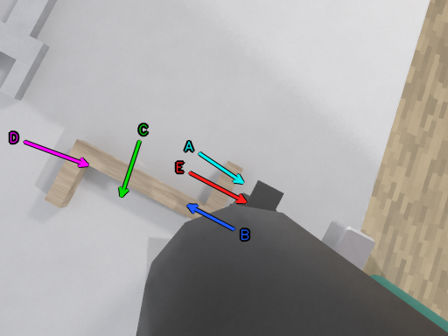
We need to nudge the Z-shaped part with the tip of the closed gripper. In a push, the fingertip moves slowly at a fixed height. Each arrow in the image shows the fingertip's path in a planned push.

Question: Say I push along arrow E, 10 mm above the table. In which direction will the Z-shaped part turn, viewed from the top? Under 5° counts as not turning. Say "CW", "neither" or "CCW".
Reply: CW
